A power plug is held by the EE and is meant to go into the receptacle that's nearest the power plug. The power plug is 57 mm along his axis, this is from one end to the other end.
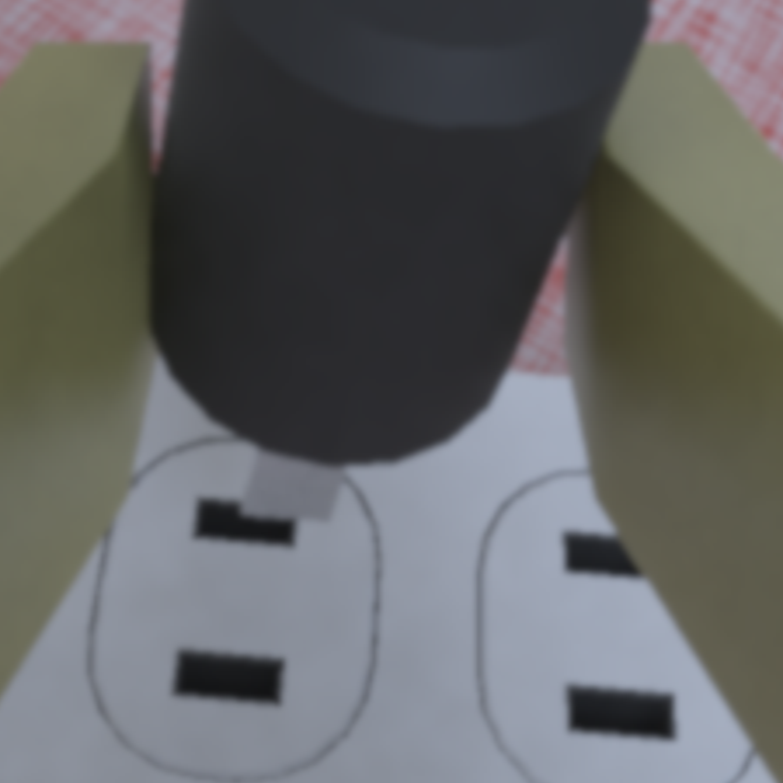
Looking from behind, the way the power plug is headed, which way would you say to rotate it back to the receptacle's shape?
Clockwise.
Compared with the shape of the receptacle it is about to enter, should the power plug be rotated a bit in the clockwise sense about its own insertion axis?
Yes
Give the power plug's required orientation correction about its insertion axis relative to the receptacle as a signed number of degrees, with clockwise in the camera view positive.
3°
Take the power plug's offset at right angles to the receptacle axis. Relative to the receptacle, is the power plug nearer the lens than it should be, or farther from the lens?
Farther
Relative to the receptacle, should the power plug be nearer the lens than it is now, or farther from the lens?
Nearer
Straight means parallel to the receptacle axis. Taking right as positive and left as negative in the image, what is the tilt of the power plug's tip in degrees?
-5°
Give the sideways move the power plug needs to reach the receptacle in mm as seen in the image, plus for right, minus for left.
-2.9 mm
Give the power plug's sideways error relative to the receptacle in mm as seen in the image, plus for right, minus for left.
+2.9 mm
